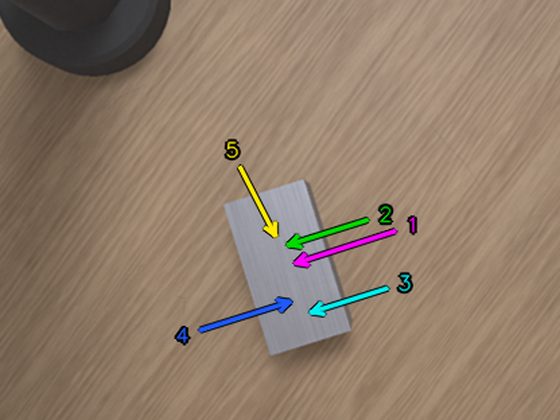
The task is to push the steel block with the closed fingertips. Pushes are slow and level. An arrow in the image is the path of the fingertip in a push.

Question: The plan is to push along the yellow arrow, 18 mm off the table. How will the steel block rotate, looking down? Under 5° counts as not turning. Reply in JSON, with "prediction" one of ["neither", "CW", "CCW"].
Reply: {"prediction": "neither"}
